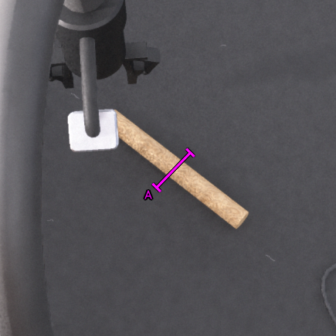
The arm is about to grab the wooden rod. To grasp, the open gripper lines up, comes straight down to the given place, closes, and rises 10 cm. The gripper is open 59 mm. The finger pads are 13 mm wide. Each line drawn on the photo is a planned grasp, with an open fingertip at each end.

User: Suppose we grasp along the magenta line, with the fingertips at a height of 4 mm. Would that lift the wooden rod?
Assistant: Yes
